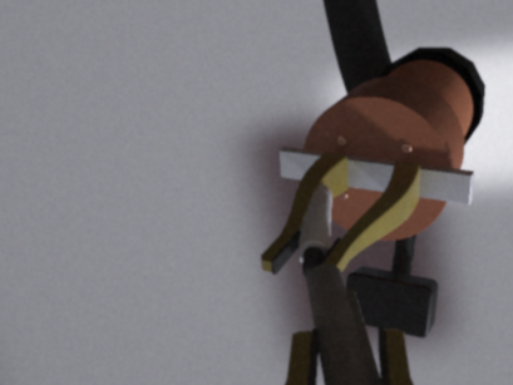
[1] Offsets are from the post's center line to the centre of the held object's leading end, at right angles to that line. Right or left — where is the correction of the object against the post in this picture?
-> Left
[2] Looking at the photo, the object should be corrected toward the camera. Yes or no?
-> No
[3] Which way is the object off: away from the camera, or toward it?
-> toward
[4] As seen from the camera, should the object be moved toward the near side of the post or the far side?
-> far
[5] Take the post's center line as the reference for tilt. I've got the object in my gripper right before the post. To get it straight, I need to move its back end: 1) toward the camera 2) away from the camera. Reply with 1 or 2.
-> 1
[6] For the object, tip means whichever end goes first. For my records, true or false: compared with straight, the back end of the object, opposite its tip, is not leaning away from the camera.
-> False
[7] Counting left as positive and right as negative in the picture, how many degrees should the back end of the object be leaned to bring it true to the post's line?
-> 10°
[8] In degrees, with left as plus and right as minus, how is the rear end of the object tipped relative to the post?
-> -10°
